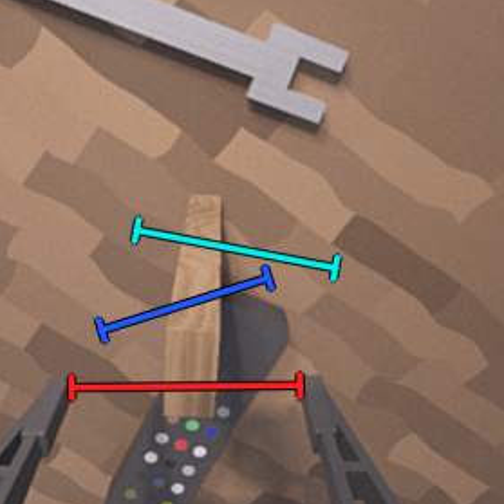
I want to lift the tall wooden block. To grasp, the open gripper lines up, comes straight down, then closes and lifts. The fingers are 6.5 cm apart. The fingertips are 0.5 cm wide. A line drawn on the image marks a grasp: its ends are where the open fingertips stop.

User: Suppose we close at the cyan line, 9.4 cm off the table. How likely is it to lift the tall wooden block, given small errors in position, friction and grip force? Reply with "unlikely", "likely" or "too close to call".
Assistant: unlikely
